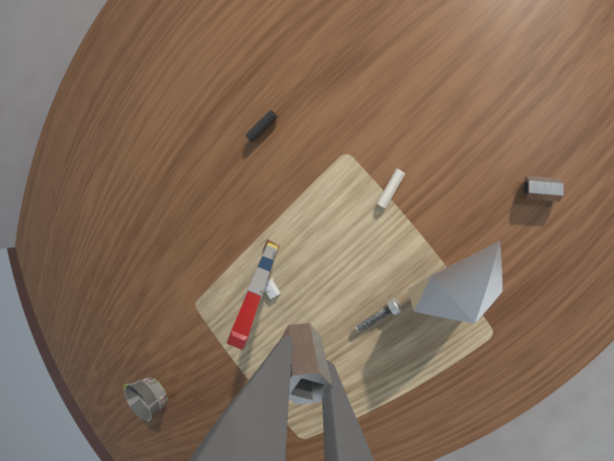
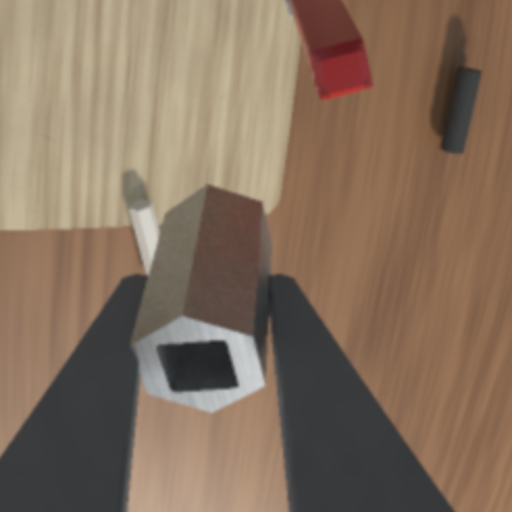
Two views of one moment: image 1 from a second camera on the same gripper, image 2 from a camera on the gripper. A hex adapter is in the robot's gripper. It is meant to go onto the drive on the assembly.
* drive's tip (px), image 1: (236, 342)
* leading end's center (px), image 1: (300, 338)
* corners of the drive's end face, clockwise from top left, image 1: (231, 333), (245, 339), (241, 350), (227, 344)
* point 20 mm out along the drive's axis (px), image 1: (227, 367)
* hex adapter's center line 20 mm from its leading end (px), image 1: (303, 366)
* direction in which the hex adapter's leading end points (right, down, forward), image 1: [-0.10, -0.27, 0.96]
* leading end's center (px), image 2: (219, 229)
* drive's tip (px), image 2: (343, 73)
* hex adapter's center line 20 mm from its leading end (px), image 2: (207, 303)
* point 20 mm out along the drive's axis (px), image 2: (364, 124)
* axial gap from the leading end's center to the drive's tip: 5.9 mm
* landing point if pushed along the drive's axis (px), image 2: (218, 212)
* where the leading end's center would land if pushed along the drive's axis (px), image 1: (300, 331)

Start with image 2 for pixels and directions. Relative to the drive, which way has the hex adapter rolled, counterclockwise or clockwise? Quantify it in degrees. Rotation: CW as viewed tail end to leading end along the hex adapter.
3 deg clockwise

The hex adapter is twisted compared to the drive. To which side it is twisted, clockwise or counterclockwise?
Clockwise

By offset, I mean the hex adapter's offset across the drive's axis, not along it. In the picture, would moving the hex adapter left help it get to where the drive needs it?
No

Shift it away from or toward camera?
Toward

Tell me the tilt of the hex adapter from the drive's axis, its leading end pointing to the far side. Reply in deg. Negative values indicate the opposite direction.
-1

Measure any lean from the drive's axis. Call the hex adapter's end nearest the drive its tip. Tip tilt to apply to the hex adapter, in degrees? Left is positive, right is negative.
+6°

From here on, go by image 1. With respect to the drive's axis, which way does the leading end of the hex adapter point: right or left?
left

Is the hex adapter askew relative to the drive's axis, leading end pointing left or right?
left
